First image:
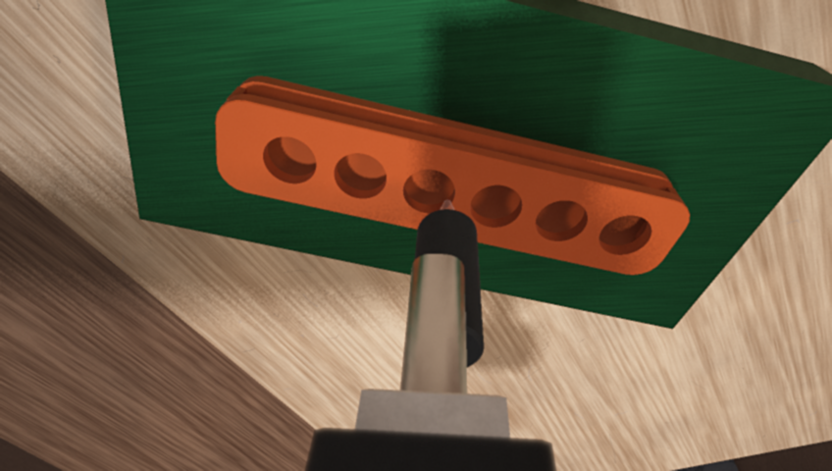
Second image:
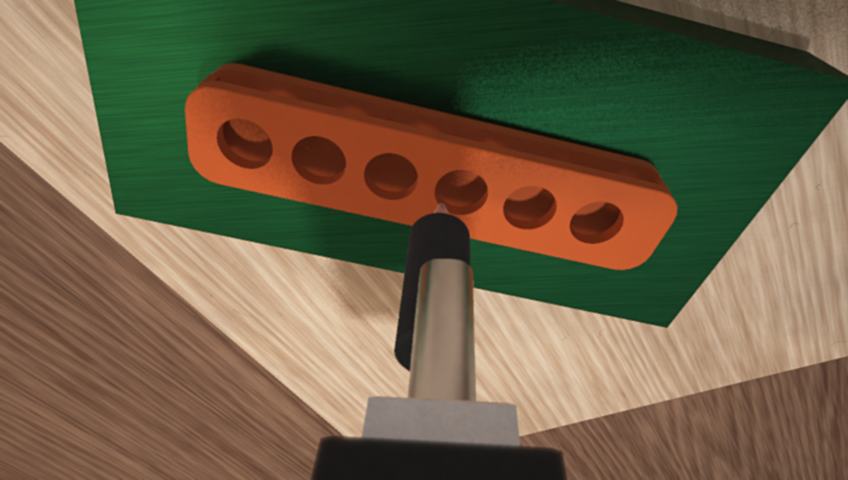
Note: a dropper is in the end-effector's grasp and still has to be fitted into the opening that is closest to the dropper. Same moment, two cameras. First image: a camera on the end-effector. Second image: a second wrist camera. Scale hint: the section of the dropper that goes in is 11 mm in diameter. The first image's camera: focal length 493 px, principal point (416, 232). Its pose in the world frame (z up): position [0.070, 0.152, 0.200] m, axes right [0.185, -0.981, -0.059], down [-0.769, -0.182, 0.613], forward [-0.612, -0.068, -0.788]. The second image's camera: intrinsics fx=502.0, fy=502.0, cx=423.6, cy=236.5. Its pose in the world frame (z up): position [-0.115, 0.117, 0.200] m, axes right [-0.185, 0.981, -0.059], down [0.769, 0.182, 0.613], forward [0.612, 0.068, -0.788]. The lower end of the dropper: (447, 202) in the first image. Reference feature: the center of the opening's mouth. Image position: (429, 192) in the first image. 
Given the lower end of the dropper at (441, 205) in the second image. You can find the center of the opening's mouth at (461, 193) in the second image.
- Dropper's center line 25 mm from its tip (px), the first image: (446, 249)
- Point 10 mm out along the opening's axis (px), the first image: (427, 208)
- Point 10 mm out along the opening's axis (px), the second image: (461, 209)
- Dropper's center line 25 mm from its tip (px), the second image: (438, 253)
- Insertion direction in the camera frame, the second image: [0.06, -0.61, 0.79]
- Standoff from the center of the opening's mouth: 7.1 mm
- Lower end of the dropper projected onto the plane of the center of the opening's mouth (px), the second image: (442, 194)
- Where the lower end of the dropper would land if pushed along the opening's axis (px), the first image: (447, 190)
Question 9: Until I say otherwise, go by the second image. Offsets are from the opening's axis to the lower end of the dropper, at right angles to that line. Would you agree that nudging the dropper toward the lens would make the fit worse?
No
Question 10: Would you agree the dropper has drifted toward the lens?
No
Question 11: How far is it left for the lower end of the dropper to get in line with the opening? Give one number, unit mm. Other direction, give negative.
-6.5
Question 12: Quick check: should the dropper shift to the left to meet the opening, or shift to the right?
It should shift to the right.
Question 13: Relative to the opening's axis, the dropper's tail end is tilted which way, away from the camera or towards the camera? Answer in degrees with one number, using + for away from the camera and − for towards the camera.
0
